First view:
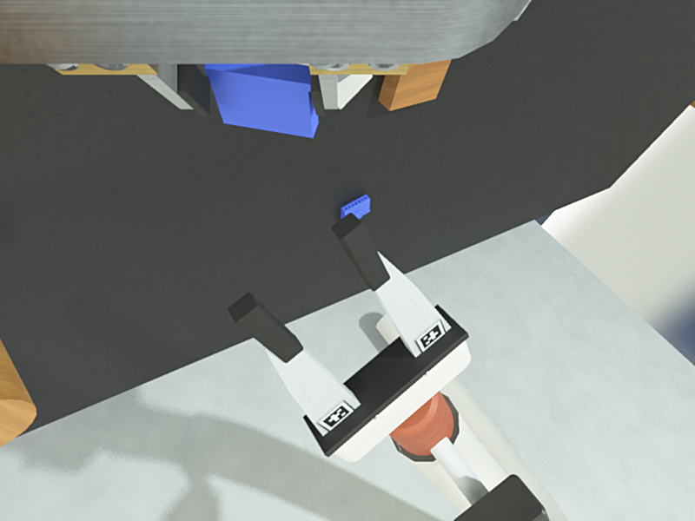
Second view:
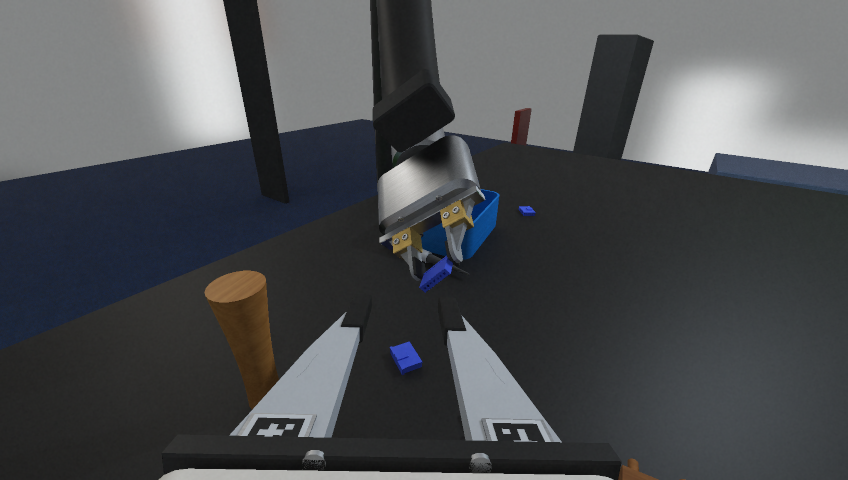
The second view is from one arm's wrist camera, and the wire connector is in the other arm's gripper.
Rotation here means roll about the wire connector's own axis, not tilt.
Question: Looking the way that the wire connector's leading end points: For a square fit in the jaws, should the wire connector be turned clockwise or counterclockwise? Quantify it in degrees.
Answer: Counterclockwise, 13°
